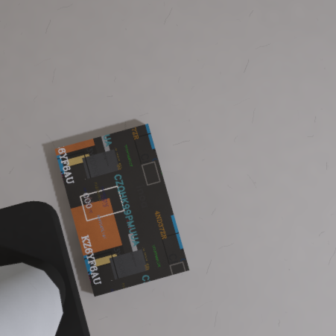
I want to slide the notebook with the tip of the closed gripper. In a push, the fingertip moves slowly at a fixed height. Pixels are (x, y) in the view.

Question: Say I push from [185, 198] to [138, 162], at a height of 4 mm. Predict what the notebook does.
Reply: It slides, and turns counterclockwise by about 15° (seen from above).
